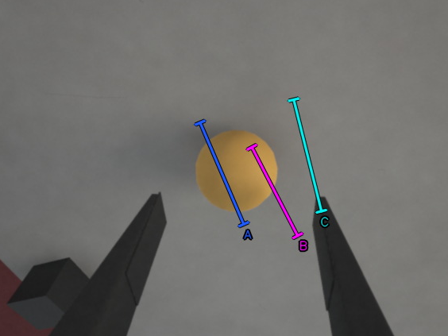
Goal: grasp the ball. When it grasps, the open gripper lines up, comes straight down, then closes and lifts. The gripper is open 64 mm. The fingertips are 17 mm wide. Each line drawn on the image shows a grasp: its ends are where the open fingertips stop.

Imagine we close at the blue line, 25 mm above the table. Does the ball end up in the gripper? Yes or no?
Yes
